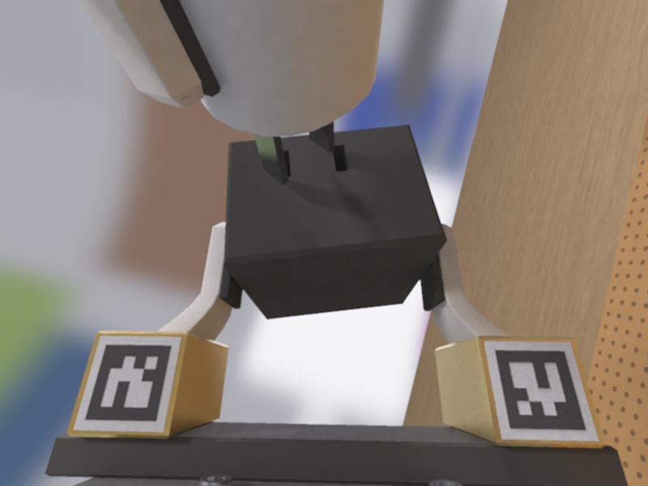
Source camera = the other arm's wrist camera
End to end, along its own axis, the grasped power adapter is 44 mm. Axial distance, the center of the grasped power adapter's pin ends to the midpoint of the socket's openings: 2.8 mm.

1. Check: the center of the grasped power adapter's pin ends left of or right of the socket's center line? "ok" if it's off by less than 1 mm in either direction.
left
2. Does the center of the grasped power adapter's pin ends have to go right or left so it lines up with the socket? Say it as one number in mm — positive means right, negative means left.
3
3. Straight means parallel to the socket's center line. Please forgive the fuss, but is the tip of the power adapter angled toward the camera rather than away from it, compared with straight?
Yes
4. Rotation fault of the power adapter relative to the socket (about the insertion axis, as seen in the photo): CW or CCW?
CCW
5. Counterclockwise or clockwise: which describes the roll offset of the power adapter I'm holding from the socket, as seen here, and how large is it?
Counterclockwise, 38°.
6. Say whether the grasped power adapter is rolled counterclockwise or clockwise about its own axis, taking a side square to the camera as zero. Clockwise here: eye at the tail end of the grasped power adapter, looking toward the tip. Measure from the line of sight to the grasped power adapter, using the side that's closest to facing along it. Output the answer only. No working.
counterclockwise
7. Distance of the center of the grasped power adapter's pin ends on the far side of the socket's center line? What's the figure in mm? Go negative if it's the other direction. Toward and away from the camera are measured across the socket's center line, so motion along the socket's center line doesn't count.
-2
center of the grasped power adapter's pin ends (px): [299, 160]
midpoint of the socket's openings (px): [311, 160]
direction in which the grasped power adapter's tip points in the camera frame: [0.04, 0.52, 0.85]
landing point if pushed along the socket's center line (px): [301, 169]
